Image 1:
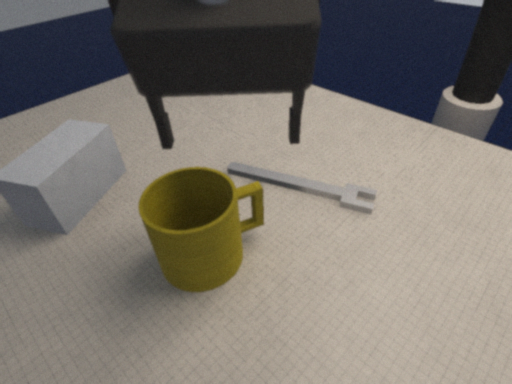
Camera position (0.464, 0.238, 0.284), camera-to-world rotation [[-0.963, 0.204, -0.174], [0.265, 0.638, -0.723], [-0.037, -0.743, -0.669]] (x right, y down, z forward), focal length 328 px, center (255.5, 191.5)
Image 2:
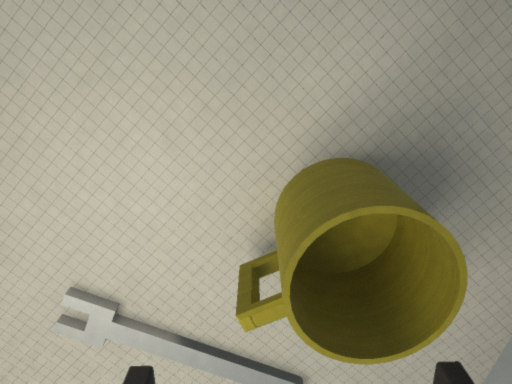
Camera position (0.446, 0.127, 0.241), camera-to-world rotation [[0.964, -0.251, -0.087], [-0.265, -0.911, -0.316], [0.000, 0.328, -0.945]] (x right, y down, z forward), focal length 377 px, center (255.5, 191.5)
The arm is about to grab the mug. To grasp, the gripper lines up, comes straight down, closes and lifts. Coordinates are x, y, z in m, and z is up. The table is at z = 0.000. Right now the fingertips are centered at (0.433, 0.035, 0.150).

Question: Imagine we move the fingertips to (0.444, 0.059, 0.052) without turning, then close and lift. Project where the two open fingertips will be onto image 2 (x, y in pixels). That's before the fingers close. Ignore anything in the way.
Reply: (206, 193) and (366, 190)

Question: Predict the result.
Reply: A finger hits the mug on the way in.
